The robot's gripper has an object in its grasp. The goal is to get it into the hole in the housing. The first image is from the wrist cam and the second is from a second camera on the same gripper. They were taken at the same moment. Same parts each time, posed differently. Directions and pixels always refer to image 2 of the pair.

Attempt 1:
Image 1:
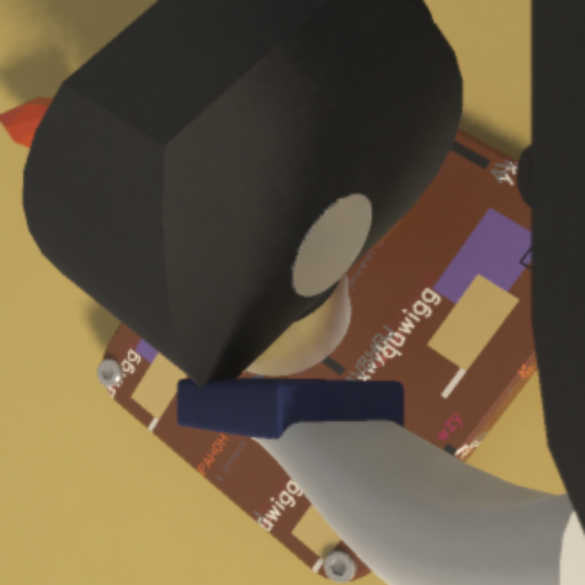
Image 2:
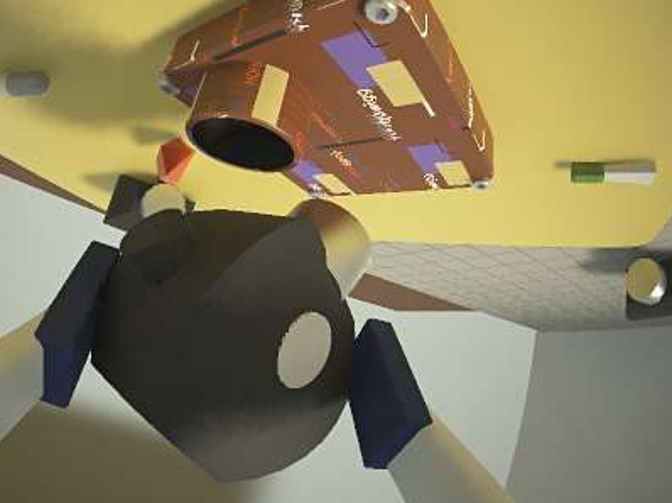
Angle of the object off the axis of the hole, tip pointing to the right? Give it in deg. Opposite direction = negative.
26
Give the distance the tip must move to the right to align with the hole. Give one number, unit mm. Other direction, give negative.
-29.8
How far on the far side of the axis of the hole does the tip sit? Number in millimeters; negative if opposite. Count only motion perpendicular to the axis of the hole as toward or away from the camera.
5.6

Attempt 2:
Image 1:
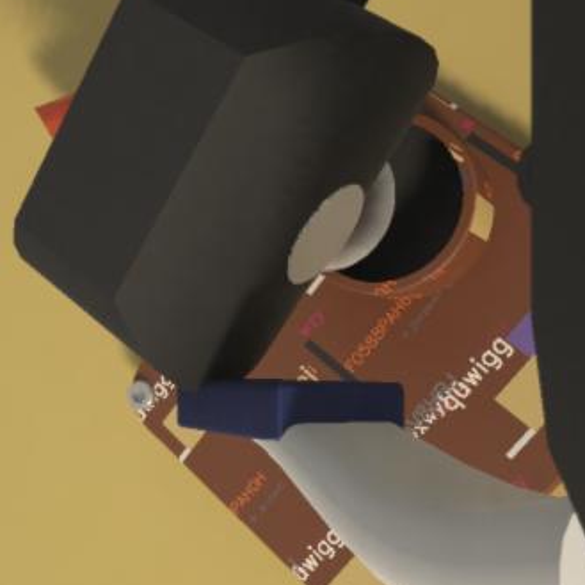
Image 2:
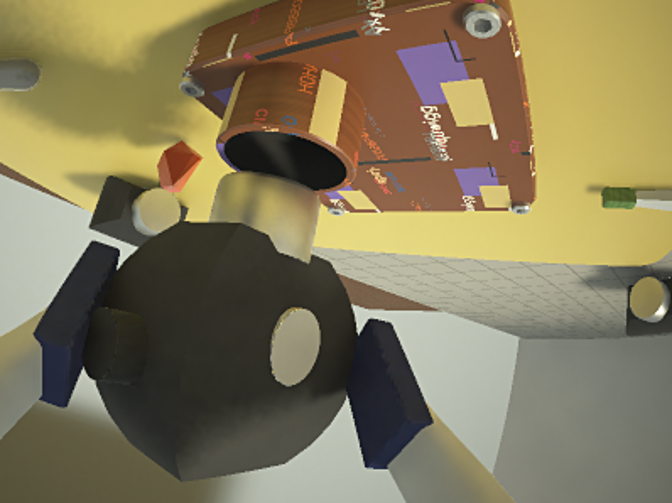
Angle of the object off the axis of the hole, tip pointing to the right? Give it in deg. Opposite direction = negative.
-2
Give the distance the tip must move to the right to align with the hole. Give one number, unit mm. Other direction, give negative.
1.8
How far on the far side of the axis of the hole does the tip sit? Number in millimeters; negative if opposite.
8.0

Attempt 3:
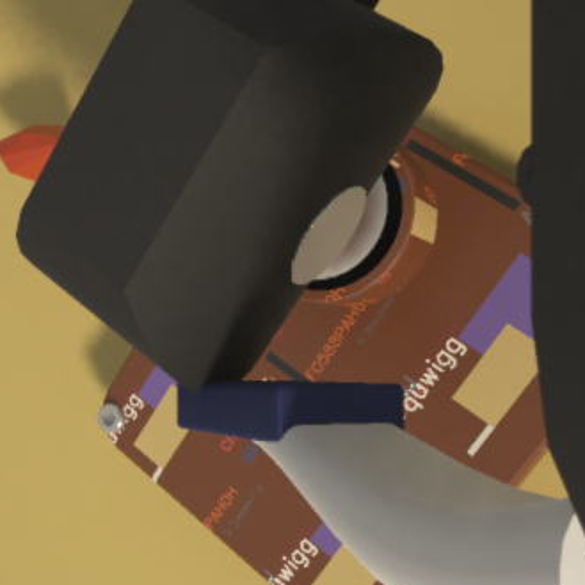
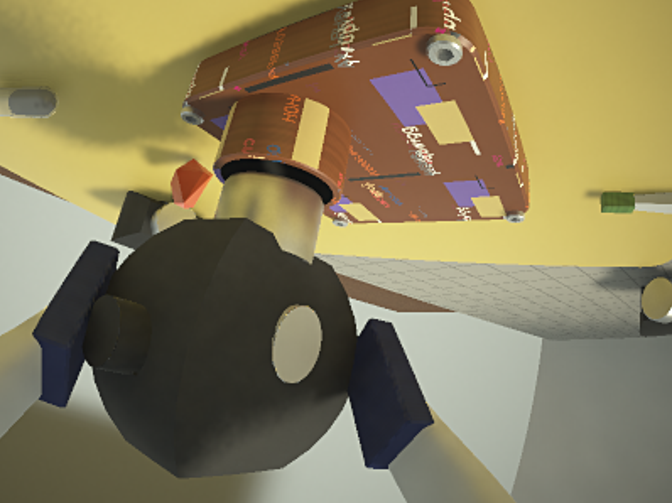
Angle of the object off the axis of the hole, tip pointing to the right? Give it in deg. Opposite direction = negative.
0
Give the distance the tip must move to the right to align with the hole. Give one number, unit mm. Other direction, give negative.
0.0
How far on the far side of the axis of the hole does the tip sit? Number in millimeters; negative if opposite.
0.0
